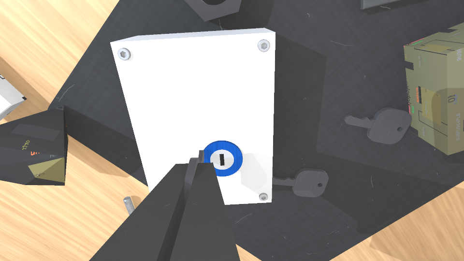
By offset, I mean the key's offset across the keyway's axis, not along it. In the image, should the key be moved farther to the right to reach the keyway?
Yes
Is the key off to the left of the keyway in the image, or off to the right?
It's off to the left.
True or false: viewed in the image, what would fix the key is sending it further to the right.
True
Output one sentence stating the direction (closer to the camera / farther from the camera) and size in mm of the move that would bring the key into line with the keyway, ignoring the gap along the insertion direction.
Move it 4.2 mm farther from the camera.
